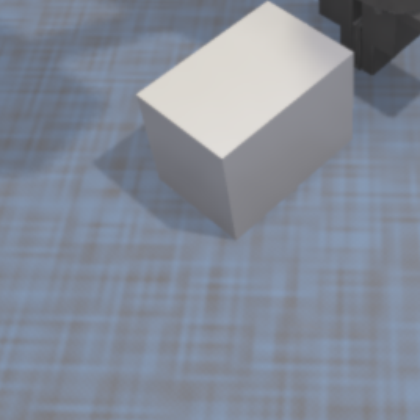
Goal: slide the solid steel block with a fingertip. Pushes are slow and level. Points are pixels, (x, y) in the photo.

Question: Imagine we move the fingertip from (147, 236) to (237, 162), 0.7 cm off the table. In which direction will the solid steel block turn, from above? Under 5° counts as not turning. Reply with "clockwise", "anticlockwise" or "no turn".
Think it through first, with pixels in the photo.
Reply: In the photo, it goes mostly right.
The center of mass is at (252, 118). Projected to the push's height, it's at (255, 148).
The push's line passes through the center of mass.
Pushing right, through the center of mass, slides it with almost no turn.
Answer: no turn
